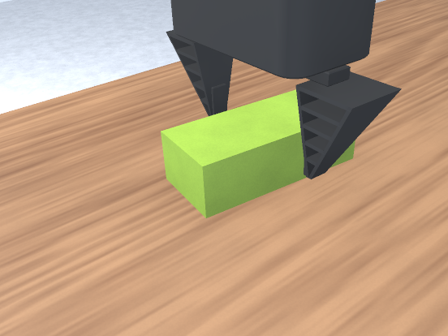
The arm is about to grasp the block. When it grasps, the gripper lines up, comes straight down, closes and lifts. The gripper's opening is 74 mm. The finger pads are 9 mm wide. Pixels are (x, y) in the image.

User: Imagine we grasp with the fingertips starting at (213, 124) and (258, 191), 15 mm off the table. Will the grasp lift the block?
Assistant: Yes.
